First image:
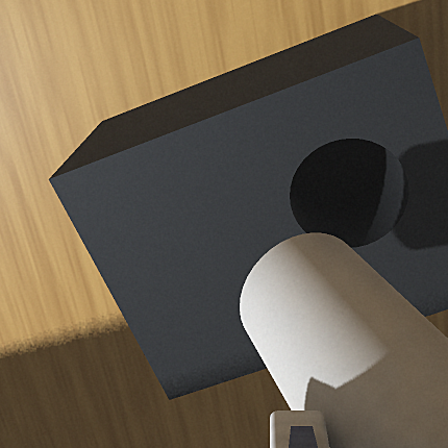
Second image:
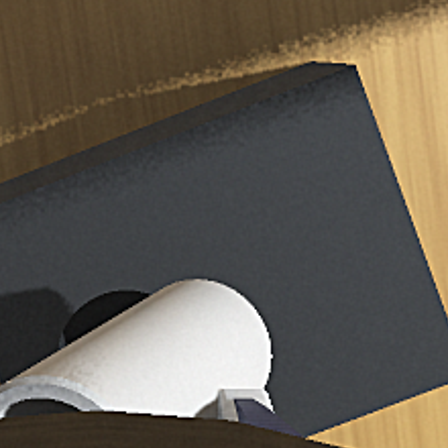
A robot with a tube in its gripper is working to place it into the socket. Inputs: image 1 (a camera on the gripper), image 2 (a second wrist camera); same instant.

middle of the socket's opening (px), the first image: [349, 194]
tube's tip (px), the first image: [302, 293]
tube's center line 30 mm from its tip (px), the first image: [398, 414]
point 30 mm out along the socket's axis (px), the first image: [375, 268]
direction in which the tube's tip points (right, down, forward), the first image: [-0.36, -0.30, 0.88]
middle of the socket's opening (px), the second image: [126, 357]
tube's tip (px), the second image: [200, 350]
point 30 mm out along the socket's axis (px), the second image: [129, 408]
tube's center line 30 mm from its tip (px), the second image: [139, 401]
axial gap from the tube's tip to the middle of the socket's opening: 24.8 mm
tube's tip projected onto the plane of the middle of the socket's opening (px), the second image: [188, 314]
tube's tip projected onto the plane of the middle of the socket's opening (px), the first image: [294, 228]

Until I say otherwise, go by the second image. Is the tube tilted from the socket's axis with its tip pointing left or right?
right

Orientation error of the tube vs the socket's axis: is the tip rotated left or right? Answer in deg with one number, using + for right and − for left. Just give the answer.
21

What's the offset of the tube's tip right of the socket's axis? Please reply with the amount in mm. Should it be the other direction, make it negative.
11.7

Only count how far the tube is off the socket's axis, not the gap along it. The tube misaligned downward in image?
No
